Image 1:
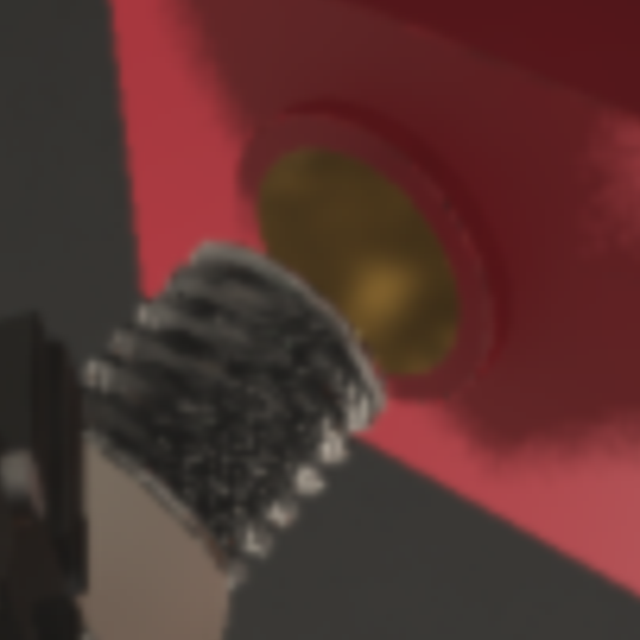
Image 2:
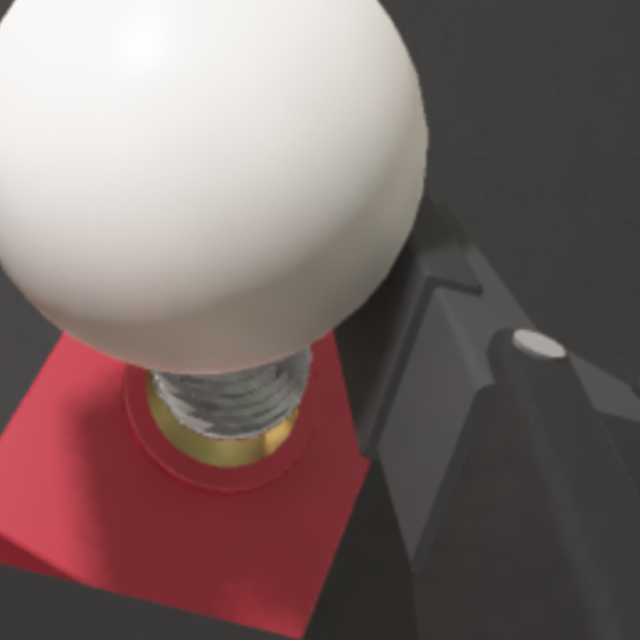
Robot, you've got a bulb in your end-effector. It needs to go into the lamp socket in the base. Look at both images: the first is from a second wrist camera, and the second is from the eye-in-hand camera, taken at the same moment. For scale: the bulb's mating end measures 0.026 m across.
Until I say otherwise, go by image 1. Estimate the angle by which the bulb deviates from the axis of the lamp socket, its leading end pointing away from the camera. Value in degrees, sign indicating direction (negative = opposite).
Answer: -15

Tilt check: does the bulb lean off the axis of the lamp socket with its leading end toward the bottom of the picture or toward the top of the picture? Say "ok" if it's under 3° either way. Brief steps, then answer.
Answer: Leading end at [293, 324]
20 mm back along its center line: [166, 468]
If it were straight, that would be at [158, 429]
The difference has a component of 36.7 px toward the bottom of the picture
At about 10.33 px/mm, that's 36.7 / 10.33 = 3.6 mm
Its rear end leans asin(3.6 / 20) = 10° that way, so its leading end points toward the top of the picture
Final answer: up

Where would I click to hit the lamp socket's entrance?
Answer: [355, 264]

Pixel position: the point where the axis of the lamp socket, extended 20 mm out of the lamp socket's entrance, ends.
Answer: [228, 362]

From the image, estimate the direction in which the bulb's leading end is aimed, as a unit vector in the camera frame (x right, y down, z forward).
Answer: [0.66, -0.73, 0.19]

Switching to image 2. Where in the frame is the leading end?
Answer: [231, 369]

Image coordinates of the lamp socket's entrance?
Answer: [223, 386]

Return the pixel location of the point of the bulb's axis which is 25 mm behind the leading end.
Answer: [218, 288]

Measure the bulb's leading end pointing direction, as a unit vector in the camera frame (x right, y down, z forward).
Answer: [0.12, 0.65, 0.75]

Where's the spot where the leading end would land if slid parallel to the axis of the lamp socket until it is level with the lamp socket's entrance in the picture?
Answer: [218, 389]

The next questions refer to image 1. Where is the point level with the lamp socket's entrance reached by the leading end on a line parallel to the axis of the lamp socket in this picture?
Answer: [362, 271]

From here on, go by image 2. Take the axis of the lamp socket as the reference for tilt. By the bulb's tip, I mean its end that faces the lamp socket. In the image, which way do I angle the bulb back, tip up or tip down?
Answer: Tip up

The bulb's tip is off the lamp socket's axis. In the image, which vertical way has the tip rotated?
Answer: Down
